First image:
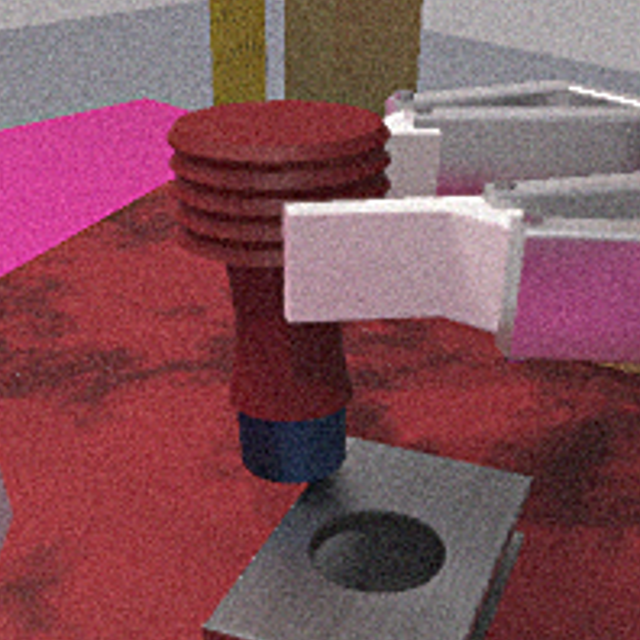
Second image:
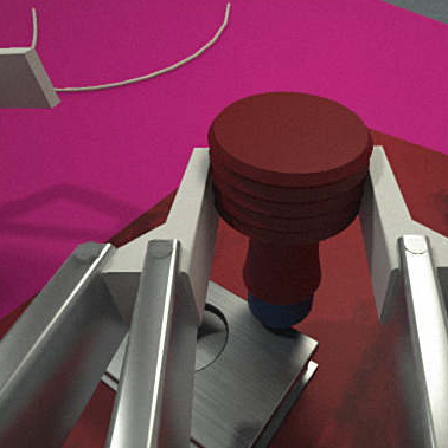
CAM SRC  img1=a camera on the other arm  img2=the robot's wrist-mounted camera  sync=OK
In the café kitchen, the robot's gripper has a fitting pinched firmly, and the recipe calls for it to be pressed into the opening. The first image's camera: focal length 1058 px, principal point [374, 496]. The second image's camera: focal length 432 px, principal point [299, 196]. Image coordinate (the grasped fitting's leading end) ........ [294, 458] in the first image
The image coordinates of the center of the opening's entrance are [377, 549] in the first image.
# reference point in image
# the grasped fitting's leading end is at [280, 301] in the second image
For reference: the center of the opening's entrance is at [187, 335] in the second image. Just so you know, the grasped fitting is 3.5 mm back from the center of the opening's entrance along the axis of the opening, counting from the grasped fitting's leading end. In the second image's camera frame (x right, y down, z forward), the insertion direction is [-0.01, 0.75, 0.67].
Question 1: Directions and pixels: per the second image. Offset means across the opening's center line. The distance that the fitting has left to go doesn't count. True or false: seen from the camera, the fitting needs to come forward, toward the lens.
True

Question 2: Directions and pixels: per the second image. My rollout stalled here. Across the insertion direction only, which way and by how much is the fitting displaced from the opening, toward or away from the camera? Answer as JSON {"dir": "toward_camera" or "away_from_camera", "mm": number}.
{"dir": "away_from_camera", "mm": 3.7}

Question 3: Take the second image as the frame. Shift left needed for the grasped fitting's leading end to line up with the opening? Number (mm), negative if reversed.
34.6

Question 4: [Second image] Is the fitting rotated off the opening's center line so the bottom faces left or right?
left

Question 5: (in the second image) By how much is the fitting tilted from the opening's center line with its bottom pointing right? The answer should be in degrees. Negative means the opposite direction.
-4
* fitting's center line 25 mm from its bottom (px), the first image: [289, 358]
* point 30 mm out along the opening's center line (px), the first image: [384, 427]
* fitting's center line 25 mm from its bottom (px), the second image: [283, 255]
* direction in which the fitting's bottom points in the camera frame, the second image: [-0.07, 0.76, 0.64]
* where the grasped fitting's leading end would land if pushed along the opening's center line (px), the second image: [280, 306]
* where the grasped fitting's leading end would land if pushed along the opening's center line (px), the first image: [294, 470]

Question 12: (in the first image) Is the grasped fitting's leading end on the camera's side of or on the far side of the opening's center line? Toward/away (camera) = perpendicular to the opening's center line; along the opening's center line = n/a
far side

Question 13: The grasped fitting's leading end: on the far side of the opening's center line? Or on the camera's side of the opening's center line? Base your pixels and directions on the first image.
far side

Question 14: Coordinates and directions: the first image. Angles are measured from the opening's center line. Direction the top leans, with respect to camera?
Away from the camera.
